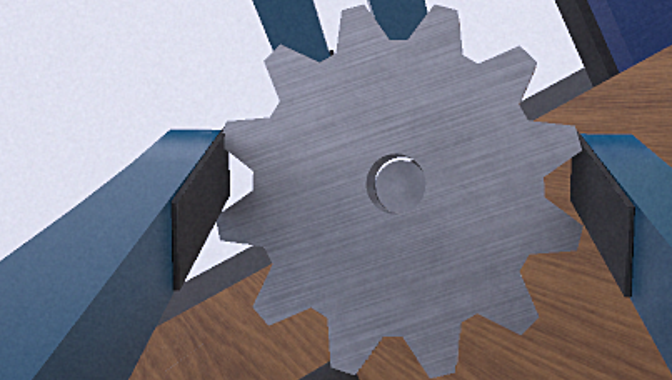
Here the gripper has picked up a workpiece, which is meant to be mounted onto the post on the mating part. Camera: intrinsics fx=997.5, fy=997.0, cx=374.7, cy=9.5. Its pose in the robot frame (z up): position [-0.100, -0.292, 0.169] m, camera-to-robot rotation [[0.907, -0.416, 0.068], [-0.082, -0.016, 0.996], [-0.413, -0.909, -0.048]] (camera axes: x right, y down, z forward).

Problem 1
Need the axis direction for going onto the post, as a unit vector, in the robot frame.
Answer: [0.00, 0.97, -0.23]

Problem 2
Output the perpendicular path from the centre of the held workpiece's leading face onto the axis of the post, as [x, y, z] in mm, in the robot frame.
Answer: [0.0, 0.0, 0.0]

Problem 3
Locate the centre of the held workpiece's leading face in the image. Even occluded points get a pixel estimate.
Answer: [402, 185]

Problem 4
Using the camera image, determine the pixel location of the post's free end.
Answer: [401, 186]

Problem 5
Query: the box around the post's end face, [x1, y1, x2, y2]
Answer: [375, 160, 427, 212]

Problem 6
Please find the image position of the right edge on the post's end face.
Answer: [427, 186]

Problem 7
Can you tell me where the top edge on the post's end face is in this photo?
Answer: [401, 160]

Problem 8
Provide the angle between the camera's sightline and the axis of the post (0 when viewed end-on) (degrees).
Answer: 1°

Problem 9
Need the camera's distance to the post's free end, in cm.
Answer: 14.6 cm

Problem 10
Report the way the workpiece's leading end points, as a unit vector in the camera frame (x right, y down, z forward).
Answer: [0.12, 0.20, 0.97]

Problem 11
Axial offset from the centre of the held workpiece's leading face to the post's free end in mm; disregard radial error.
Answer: Hard to tell when looking along the axis: about 3 to 19 mm. A look from the side would help.

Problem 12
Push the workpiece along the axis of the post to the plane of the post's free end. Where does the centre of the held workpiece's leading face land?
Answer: [401, 186]

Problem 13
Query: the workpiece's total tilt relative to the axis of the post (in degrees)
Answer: 6°
